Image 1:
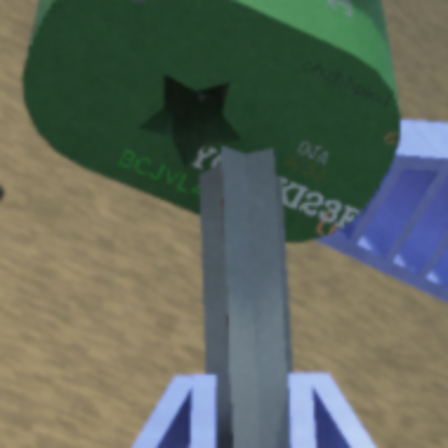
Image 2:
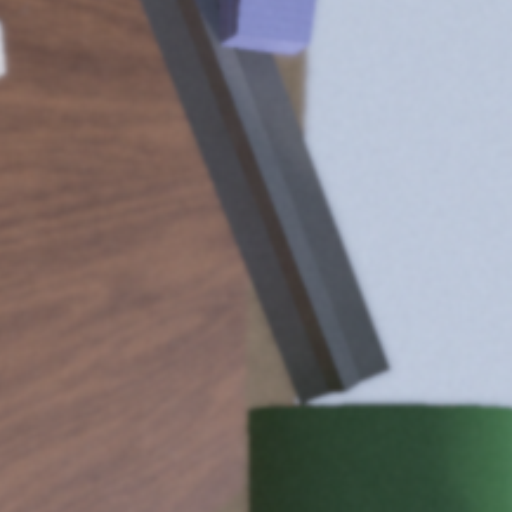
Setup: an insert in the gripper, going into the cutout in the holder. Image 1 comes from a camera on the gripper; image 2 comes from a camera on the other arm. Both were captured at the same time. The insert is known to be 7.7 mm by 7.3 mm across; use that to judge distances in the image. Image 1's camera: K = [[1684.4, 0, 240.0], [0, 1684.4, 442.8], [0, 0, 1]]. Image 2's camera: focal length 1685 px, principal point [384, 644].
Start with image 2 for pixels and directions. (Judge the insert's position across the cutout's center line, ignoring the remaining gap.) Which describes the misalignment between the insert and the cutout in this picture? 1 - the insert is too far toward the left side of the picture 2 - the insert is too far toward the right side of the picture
1

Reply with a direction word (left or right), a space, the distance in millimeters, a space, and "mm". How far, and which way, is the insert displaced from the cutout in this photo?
left 2 mm

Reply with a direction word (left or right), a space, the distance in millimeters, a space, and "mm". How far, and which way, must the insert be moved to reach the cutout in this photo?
right 2 mm

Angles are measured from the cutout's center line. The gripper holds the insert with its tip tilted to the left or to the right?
The tip is tilted to the right.

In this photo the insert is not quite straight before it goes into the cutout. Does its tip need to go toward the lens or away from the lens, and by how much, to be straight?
Toward the lens, 13°

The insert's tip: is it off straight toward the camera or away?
Away, by 13°.

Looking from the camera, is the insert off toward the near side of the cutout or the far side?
Near side
